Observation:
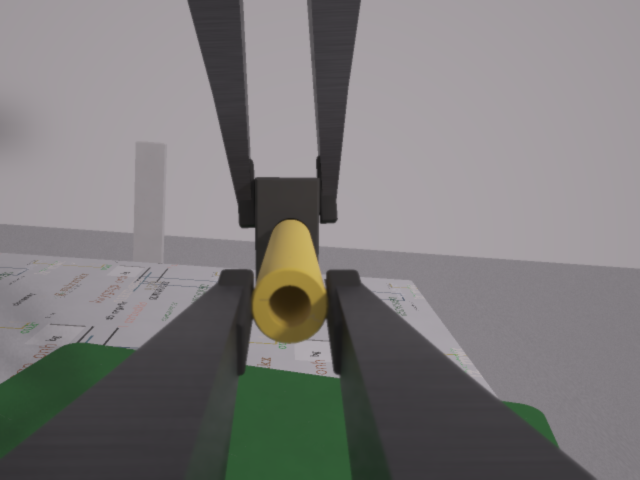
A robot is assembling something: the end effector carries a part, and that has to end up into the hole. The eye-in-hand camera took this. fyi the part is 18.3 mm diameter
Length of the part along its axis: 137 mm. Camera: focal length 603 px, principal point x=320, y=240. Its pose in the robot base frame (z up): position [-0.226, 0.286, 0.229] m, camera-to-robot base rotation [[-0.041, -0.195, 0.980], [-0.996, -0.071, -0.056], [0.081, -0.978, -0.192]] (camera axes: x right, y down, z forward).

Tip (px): x=290, y=239
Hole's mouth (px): x=290, y=237
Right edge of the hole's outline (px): x=310, y=237
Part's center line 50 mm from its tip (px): x=290, y=254
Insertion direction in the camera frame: [-0.05, -0.12, 0.99]
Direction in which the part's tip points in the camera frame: [-0.05, -0.11, 0.99]
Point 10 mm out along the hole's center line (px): x=290, y=240
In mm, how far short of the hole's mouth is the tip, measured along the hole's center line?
Hard to tell from nearly end-on: probably 0 to 30 mm. A look from the side would settle it.
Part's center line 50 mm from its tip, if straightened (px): x=290, y=255
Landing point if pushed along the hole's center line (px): x=290, y=237
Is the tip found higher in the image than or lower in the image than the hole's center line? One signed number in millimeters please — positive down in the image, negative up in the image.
+0.1
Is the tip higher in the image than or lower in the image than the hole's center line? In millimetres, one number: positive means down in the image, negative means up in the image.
+0.1
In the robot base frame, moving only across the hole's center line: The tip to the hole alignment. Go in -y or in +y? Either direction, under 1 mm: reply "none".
none
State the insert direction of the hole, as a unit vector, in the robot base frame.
[1.00, 0.00, -0.08]
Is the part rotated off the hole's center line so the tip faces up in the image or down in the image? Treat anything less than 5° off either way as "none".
none
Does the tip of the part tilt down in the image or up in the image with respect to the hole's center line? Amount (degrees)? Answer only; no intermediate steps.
0°
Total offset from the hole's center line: 0.1 mm
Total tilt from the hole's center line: 0°
